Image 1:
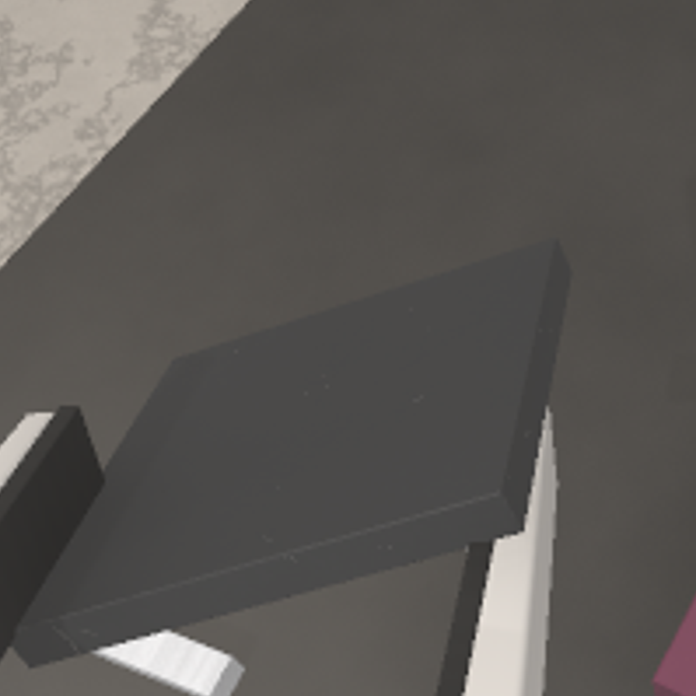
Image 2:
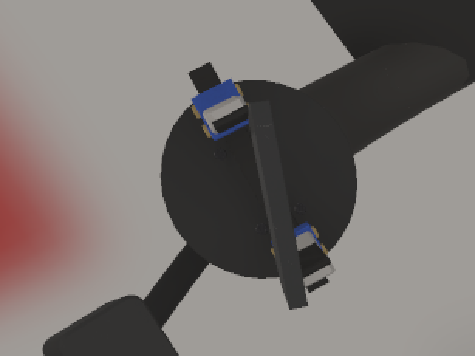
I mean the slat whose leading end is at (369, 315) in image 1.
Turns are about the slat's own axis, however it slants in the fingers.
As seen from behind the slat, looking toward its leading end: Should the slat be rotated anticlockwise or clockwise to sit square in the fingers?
Clockwise

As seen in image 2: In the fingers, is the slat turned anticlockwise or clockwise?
Clockwise
